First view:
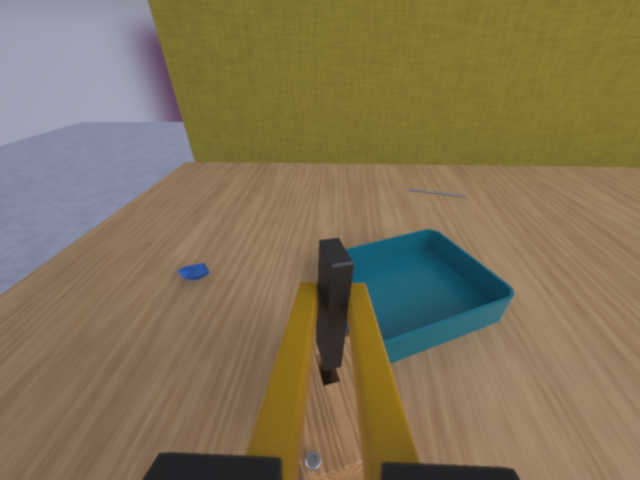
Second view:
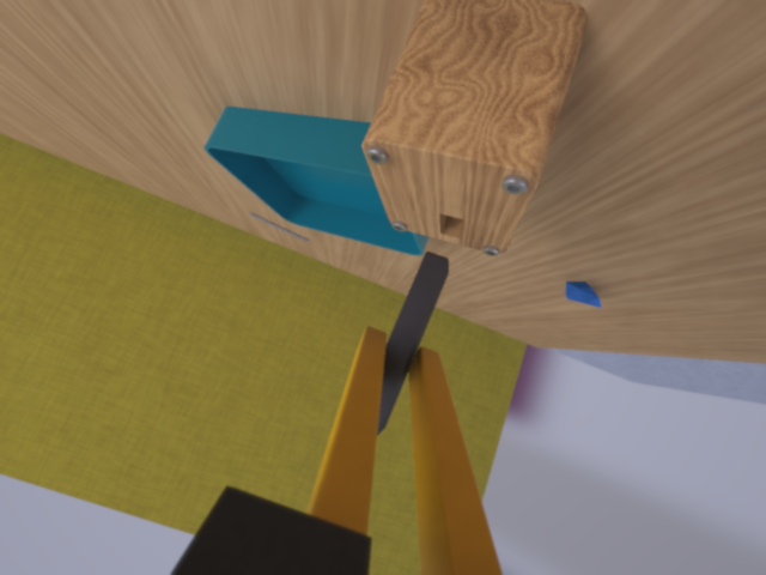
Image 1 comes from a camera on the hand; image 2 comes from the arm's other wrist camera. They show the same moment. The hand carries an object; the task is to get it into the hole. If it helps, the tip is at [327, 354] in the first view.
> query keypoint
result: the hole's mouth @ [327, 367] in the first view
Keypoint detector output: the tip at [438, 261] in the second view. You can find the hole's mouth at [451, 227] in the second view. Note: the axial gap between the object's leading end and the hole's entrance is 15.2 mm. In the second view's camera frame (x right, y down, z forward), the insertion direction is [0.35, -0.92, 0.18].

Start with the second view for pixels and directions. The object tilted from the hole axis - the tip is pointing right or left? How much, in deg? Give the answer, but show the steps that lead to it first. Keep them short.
Tip at [438, 261]
50 mm back along its center line: [385, 389]
If it were straight, that would be at [392, 393]
The difference has a component of 7.8 px left
At about 2.91 px/mm, that's 7.8 / 2.91 = 2.7 mm
Its rear end leans asin(2.7 / 50) = 3° that way, so its tip points right
So: right, 3°
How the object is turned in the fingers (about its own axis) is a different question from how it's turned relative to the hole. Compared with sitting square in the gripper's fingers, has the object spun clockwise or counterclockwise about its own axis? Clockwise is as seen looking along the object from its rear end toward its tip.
counterclockwise
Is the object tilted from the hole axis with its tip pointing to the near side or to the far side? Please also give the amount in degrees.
near side, 2°
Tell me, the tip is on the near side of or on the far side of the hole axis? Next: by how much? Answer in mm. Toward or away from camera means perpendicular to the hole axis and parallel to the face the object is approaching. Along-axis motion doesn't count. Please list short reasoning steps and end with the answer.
The second view: tip at [438, 261], hole at [451, 227]
The first view: tip at [327, 354], hole at [327, 367]
Let g be the gap along the axis, d the offset away from the second view's camera, and s the offset to the right in the second view
s ≈ -0.2 mm
In the second view it looks 13.2 mm out along the axis: 0.91 g + 0.4 d = 13.2
In the first view it looks 6.1 mm out along the axis: 0.49 g + 0.86 d - 0.12 s = 6.1
Solving: g = 15.2 mm, d = -1.6 mm
So: near side, 1.6 mm
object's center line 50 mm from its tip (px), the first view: [333, 278]
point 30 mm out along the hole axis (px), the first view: [326, 333]
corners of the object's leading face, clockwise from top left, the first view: [317, 342], [330, 339], [339, 366], [325, 370]
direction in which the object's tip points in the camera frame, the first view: [-0.03, 0.83, 0.55]
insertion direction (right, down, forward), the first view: [0.02, 0.81, 0.58]
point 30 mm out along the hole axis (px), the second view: [425, 299]
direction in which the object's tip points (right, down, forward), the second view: [0.40, -0.91, 0.14]
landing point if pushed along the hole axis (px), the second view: [451, 225]
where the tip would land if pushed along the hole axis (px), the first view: [328, 370]
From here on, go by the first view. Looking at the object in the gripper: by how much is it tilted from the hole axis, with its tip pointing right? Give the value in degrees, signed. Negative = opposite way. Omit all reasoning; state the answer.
-3
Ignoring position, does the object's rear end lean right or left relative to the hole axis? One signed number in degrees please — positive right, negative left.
3
